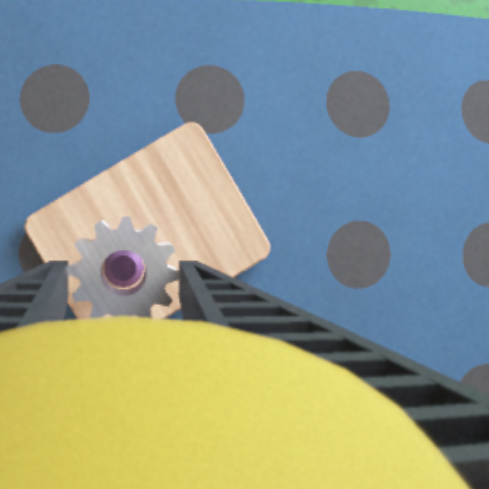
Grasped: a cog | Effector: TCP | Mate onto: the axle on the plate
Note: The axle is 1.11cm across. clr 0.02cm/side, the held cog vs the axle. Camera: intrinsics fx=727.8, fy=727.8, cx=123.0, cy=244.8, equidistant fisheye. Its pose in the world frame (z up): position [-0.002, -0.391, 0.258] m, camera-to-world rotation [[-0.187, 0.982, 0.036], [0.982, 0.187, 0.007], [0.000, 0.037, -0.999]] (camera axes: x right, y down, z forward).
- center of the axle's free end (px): [123, 268]
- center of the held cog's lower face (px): [123, 268]
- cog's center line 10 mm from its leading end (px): [123, 271]
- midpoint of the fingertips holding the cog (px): [123, 277]
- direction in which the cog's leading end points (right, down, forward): [0.00, -0.04, 1.00]
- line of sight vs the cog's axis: 4°

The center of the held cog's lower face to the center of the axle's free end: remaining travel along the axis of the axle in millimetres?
Unclear when looking along the axis: about 0 to 16 mm. A look from the side would settle it.
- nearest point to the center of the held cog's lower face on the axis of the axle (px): [123, 268]
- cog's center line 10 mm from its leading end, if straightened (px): [123, 271]
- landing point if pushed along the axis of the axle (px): [123, 268]

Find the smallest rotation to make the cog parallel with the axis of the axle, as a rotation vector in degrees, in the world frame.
[0, 0, 0]

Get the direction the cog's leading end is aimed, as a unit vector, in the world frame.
[0.00, 0.00, -1.00]
